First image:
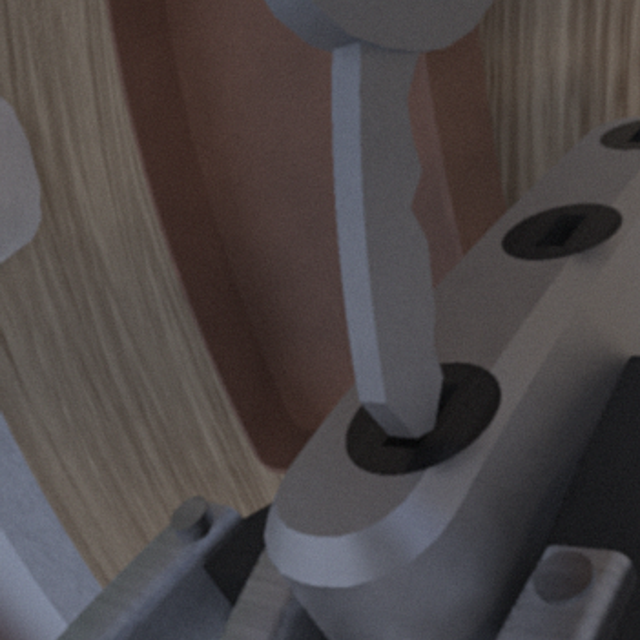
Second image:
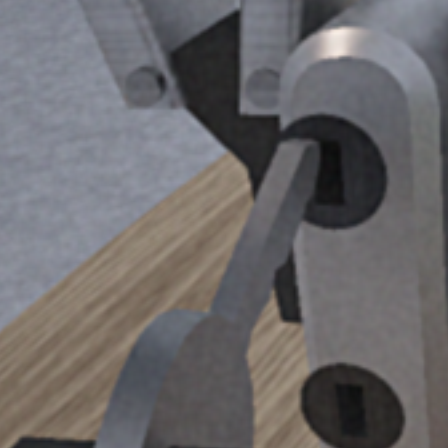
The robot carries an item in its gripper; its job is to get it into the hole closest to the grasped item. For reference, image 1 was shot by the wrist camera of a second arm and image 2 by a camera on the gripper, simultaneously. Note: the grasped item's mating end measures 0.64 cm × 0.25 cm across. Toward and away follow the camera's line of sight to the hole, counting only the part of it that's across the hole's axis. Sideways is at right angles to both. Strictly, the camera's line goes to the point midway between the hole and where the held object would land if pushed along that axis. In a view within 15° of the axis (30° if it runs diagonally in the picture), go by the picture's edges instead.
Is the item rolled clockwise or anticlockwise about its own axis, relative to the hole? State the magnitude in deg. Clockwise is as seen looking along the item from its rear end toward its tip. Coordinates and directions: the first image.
5° clockwise
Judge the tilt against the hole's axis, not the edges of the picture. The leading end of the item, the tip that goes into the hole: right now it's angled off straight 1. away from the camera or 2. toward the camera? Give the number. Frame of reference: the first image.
2
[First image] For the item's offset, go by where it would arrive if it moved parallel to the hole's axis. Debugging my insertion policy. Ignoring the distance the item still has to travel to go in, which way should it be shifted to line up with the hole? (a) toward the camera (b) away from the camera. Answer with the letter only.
b
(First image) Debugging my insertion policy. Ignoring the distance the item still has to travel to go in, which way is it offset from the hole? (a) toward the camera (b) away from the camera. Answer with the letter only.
a
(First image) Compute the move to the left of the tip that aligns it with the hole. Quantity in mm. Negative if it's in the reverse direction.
-1.1
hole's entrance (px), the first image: (421, 414)
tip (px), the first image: (411, 432)
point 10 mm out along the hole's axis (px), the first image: (374, 291)
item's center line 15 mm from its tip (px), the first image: (383, 200)
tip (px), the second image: (307, 147)
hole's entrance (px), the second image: (327, 172)
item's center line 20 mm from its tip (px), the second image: (240, 309)
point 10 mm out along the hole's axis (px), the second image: (288, 216)
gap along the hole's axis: 1.2 mm
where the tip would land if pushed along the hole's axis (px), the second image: (311, 142)
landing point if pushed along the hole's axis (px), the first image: (417, 445)
